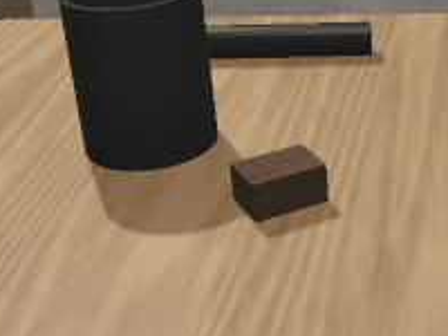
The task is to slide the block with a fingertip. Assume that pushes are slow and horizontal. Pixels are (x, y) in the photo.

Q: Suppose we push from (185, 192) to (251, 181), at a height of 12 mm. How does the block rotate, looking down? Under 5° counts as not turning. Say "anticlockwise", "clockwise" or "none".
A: none
